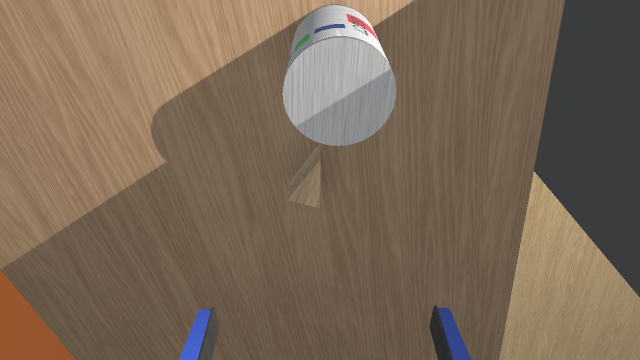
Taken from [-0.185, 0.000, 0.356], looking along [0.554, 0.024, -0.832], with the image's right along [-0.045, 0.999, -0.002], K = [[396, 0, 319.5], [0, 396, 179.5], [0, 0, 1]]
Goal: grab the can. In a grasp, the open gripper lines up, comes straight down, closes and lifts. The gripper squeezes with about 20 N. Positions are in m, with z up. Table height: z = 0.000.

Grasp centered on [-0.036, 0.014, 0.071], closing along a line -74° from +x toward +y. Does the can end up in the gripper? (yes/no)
no
